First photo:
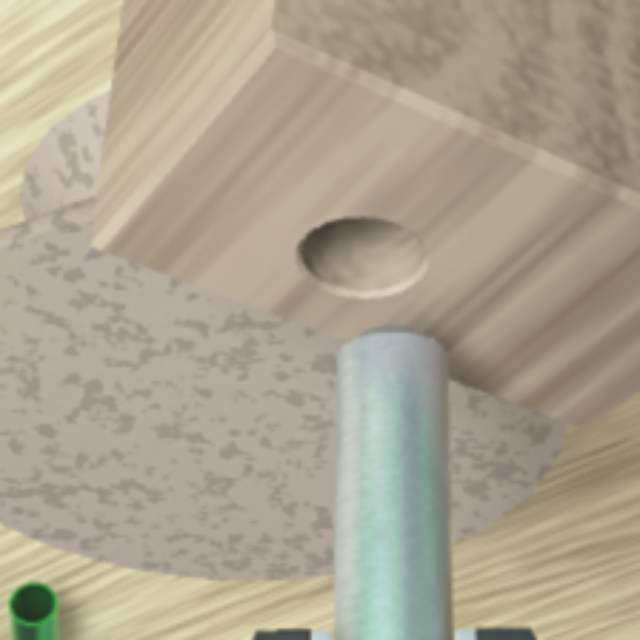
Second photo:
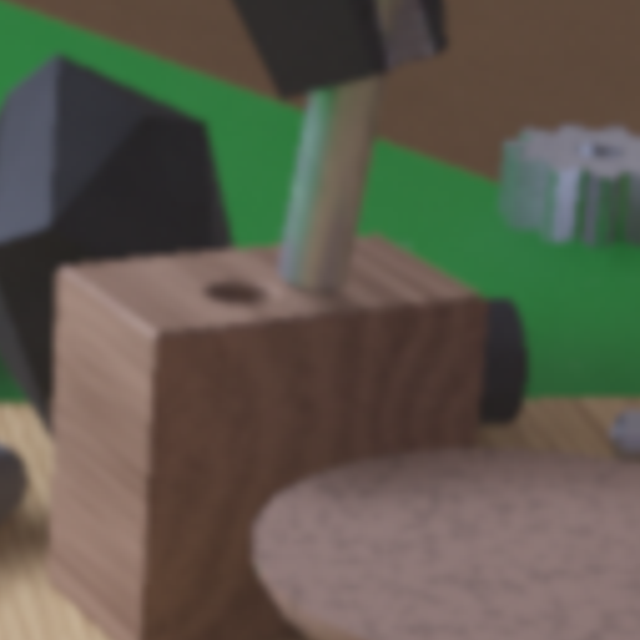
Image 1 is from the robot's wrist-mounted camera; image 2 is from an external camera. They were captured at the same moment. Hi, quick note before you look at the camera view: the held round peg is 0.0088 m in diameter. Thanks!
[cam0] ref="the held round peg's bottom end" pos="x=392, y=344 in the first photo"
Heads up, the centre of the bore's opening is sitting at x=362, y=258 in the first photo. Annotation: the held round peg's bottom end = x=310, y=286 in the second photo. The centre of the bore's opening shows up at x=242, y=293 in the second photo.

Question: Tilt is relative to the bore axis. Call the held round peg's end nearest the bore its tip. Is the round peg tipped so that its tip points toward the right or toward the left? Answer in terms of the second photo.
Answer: Its tip points toward the left.
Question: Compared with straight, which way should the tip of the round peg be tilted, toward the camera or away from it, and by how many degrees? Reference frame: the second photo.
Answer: Toward the camera, 2°
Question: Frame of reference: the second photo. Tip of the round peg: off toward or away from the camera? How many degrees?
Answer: Away, 2°
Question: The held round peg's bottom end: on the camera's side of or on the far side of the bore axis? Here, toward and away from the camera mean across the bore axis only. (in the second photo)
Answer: camera's side
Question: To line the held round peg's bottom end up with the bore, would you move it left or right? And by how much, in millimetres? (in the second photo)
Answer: left, 8 mm
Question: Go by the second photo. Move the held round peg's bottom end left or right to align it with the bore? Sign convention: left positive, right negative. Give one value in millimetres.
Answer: 8
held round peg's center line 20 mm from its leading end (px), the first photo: x=393, y=583
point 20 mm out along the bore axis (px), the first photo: x=355, y=485
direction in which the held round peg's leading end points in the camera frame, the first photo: [-0.02, -0.87, 0.50]
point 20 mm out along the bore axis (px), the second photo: x=251, y=138
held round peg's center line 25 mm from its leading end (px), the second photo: x=347, y=94
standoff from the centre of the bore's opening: 2 mm
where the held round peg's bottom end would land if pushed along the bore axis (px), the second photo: x=309, y=302
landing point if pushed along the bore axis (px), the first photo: x=392, y=323
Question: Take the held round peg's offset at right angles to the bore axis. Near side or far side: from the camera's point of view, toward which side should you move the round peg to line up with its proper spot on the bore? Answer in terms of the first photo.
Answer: Near side
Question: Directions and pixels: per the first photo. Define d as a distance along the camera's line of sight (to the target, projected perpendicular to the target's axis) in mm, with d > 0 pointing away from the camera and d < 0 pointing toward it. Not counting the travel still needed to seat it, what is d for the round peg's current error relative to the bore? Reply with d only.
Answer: 8
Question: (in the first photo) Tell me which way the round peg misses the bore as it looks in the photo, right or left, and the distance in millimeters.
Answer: Right, 2 millimeters
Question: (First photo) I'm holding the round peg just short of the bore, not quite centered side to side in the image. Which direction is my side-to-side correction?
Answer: Leftward.
